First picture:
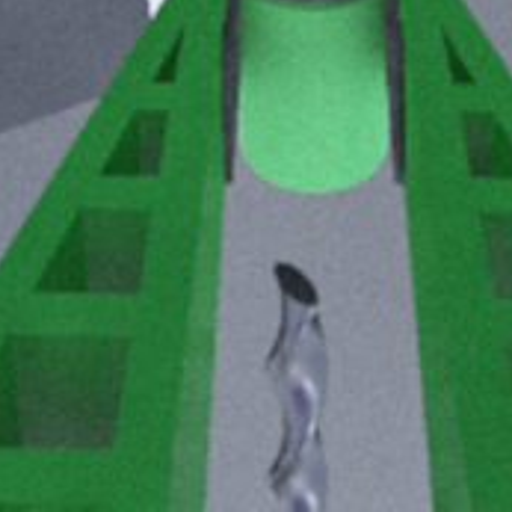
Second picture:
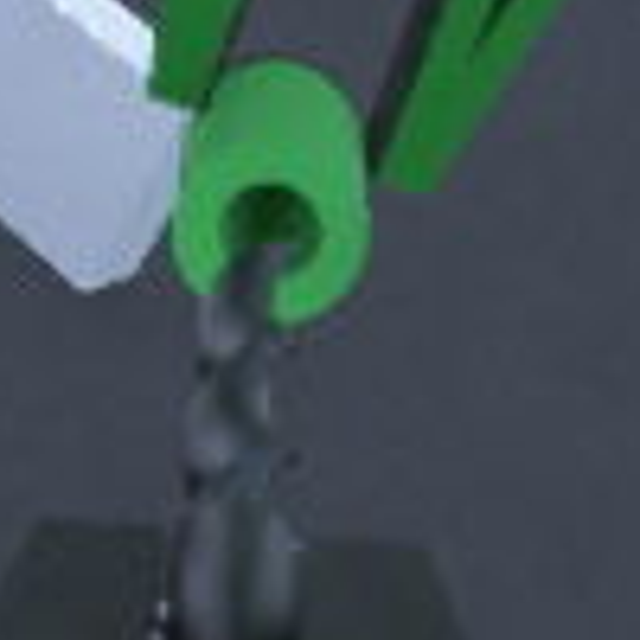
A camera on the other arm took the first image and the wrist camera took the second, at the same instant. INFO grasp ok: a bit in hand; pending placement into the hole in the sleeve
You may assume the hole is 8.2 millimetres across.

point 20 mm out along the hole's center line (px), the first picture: (315, 281)
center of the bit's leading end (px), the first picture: (296, 283)
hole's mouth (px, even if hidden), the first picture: (313, 137)
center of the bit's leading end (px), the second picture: (253, 269)
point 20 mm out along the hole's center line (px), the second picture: (266, 328)
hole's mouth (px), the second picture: (269, 232)
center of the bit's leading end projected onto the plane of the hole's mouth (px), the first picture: (293, 157)
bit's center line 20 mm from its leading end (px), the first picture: (297, 417)
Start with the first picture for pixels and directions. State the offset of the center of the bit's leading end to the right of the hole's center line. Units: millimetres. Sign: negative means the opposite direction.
-2.1
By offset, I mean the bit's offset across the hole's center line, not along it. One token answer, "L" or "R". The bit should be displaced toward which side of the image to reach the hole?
R
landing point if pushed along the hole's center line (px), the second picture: (257, 190)
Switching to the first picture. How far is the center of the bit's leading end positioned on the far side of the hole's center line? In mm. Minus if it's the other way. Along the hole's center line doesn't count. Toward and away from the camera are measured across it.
-2.9
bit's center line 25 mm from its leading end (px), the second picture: (243, 407)
